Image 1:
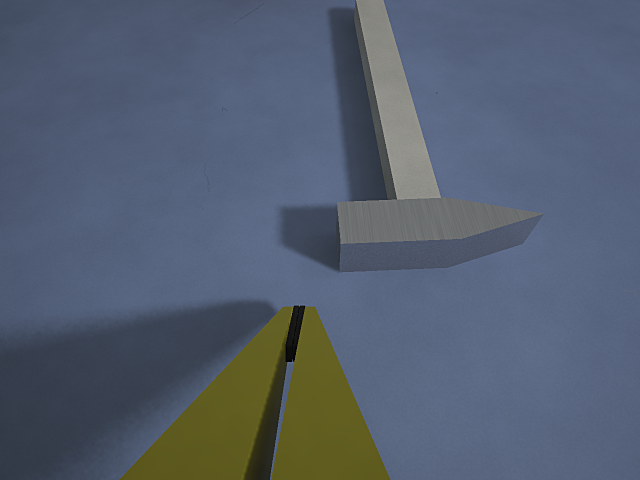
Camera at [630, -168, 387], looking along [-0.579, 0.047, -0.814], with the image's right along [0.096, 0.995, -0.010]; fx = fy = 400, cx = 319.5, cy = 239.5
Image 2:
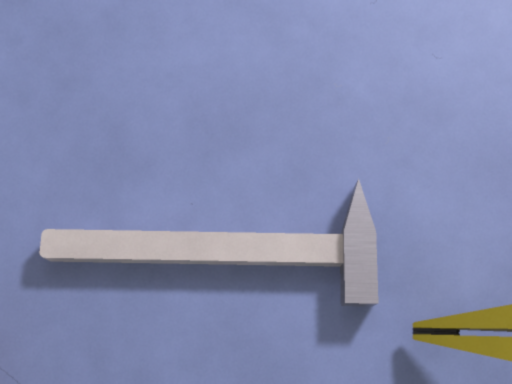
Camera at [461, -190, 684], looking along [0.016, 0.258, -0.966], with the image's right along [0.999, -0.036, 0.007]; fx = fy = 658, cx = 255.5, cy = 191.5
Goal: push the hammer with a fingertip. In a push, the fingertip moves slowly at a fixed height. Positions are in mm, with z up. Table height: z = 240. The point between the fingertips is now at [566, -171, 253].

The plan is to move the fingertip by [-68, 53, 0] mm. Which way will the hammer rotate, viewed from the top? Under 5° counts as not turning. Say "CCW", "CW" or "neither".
CW

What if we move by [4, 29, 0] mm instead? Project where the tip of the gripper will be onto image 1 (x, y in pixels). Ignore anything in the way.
[381, 314]

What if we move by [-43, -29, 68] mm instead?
[174, 80]

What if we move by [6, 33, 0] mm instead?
[393, 318]
